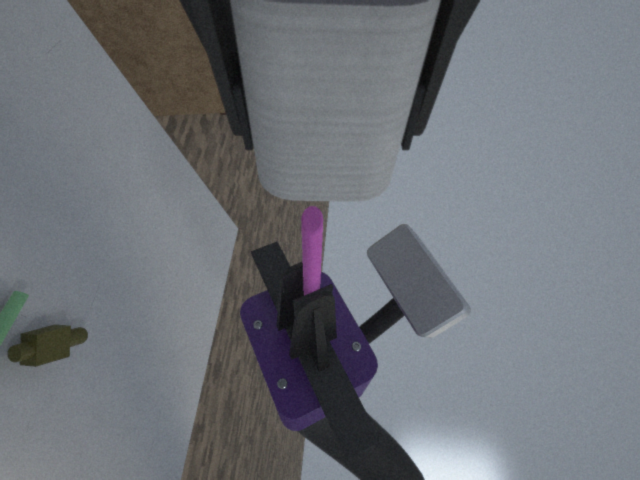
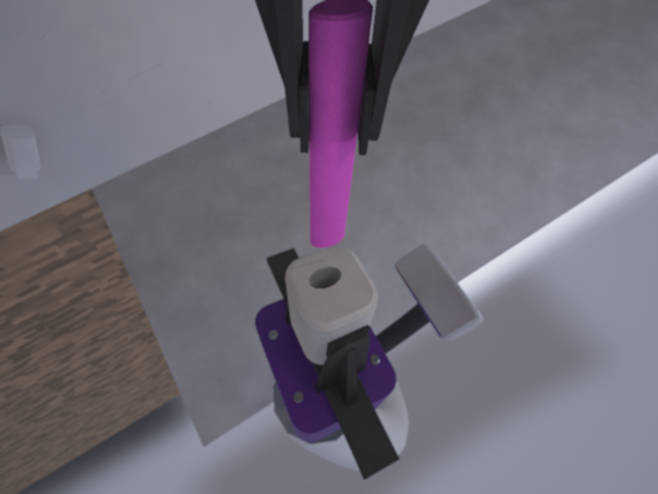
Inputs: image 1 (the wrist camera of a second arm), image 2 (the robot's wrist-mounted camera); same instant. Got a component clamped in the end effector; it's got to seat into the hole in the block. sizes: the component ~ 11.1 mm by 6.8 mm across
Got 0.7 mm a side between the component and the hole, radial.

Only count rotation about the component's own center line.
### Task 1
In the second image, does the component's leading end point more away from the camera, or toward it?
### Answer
away

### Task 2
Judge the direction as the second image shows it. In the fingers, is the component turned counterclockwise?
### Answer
yes
